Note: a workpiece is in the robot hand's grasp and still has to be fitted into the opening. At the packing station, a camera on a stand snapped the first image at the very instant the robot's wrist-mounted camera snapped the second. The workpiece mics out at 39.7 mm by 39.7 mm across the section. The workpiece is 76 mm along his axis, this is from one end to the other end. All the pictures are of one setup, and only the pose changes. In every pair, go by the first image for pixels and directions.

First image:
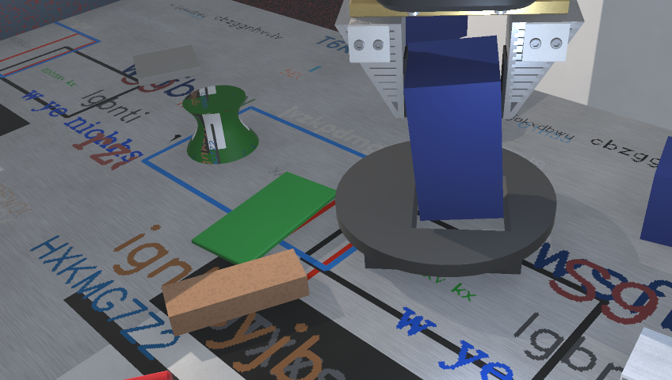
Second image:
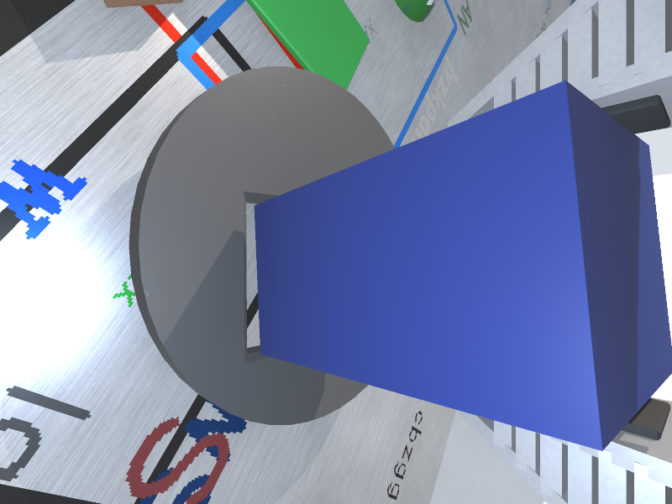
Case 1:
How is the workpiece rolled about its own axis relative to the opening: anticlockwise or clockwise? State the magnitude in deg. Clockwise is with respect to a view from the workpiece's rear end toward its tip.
0 deg

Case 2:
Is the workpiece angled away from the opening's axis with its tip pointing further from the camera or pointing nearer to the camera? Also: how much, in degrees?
6 deg further

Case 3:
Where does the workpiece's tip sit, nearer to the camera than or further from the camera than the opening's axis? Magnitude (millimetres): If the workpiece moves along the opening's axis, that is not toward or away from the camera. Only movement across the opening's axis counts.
3 mm nearer

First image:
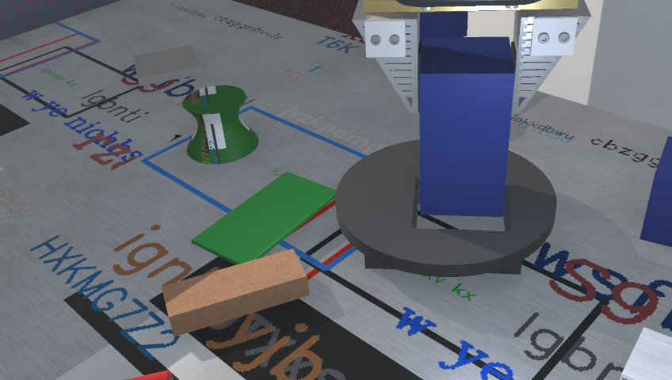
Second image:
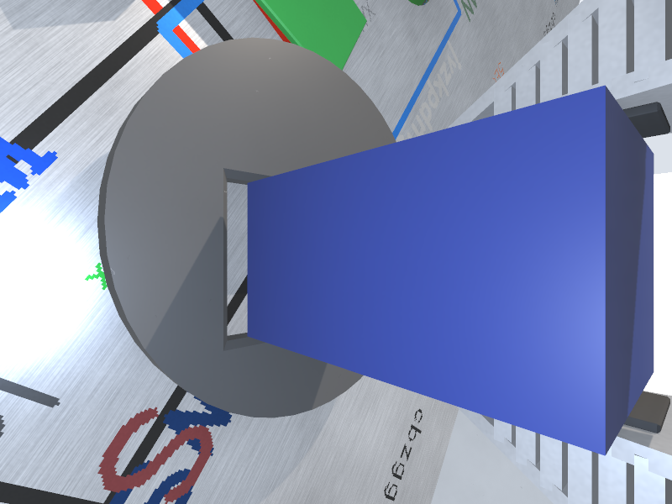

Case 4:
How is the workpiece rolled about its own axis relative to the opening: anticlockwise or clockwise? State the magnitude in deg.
0 deg

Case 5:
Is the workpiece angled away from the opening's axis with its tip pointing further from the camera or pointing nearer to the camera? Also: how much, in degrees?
0 deg

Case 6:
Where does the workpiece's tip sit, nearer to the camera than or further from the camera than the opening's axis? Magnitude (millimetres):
0 mm

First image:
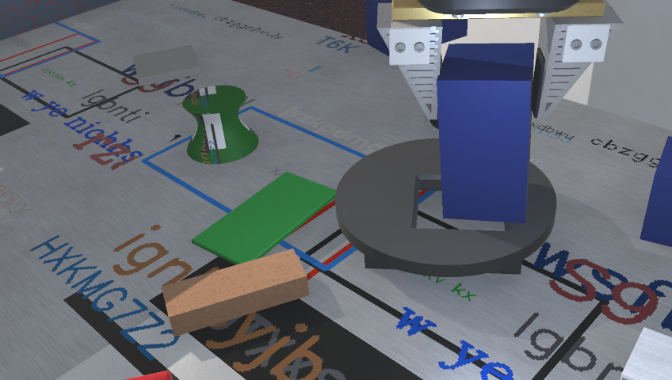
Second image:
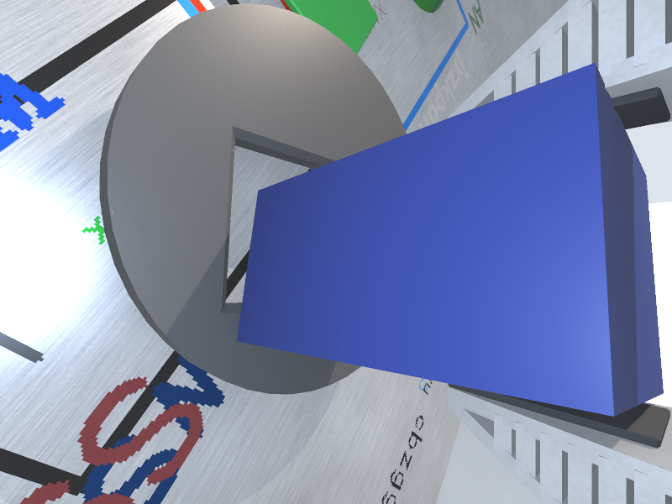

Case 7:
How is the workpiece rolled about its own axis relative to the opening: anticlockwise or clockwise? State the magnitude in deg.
7 deg clockwise
